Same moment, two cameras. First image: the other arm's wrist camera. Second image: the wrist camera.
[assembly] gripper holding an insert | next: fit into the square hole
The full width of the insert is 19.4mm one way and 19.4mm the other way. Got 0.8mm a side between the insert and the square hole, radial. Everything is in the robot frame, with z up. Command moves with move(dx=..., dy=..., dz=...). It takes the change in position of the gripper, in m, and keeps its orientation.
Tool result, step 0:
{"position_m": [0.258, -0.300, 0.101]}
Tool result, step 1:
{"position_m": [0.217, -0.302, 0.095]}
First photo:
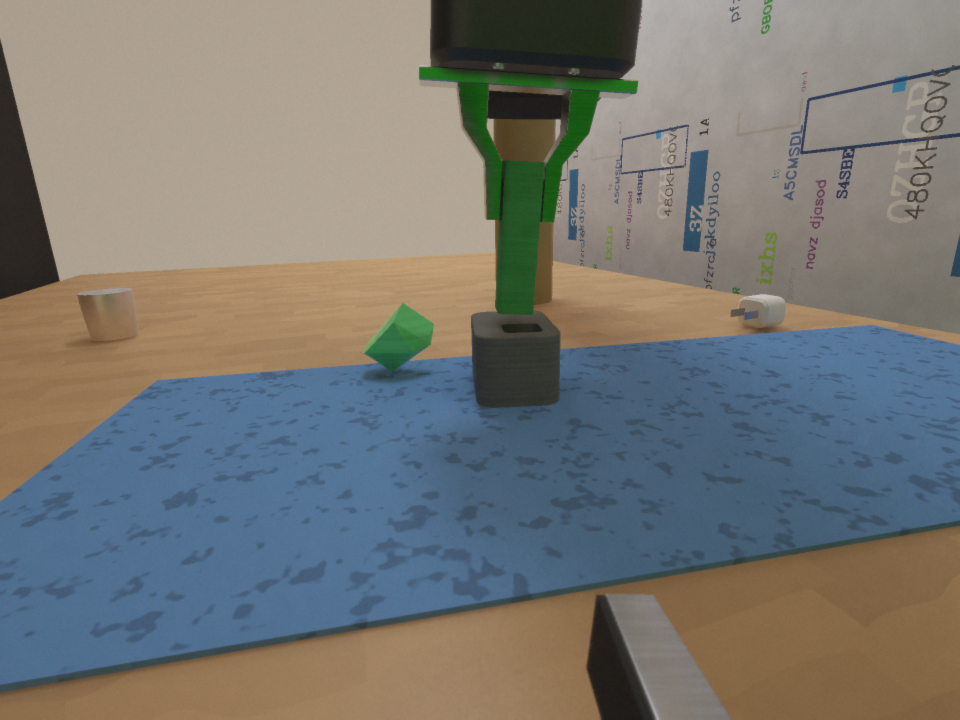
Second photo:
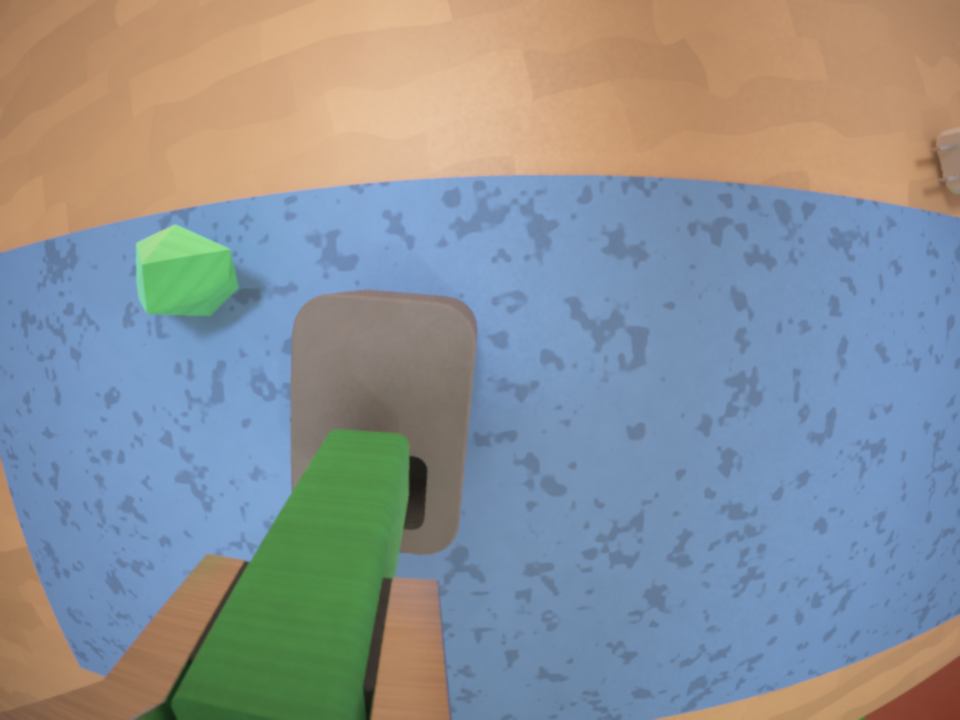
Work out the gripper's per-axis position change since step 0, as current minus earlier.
[-0.041, -0.002, -0.006]
